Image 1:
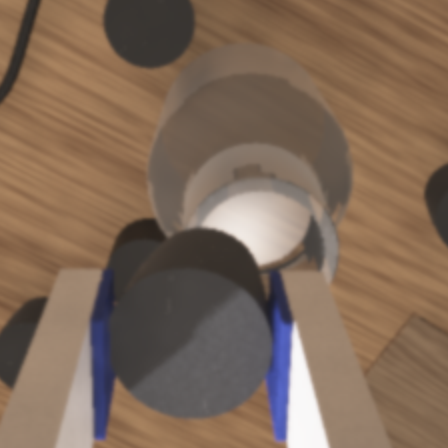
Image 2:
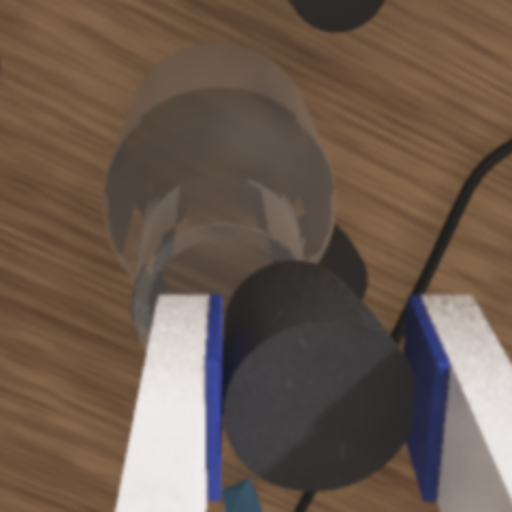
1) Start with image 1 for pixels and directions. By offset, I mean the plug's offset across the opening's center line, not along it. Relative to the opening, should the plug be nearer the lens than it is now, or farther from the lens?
Nearer
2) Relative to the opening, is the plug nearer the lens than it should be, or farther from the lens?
Farther
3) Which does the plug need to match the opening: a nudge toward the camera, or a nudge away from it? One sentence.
It needs a nudge toward the camera.
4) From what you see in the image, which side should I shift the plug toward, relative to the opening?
The right
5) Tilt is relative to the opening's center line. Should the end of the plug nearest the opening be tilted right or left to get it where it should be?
left
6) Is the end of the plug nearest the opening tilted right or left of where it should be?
right
